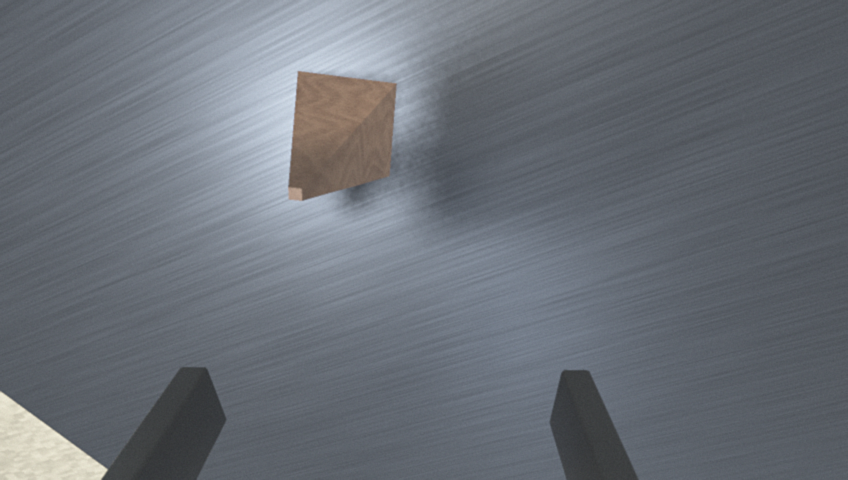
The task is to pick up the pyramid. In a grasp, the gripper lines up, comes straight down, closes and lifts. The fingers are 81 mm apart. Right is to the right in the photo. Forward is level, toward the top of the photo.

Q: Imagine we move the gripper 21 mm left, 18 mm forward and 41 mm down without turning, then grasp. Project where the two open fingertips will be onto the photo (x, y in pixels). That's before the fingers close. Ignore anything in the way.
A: (198, 245) and (458, 246)

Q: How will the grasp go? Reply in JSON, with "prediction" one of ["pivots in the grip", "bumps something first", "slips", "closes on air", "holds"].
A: {"prediction": "closes on air"}
